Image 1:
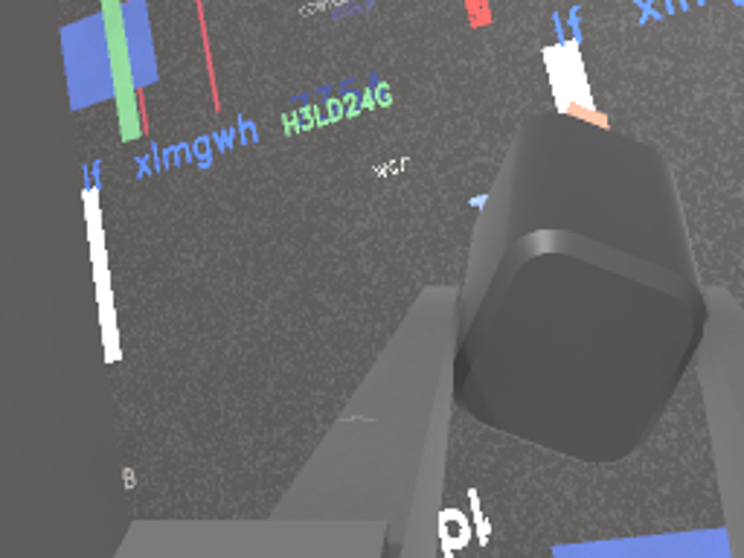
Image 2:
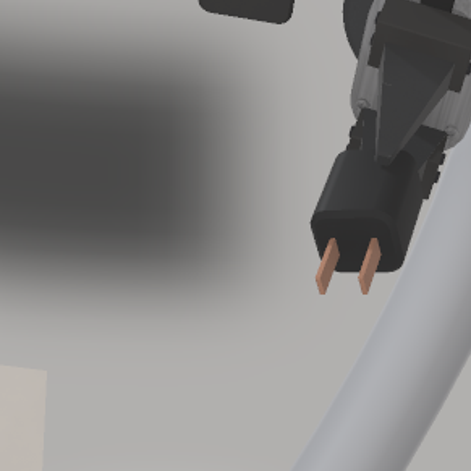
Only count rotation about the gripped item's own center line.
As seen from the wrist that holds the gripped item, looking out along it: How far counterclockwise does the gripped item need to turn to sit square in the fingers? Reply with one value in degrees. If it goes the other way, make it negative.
23
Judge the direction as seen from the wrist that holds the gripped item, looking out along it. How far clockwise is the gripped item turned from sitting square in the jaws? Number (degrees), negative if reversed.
23
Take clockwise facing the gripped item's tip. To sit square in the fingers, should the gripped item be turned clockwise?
Yes
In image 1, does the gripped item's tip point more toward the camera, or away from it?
Away
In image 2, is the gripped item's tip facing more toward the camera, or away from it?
Toward
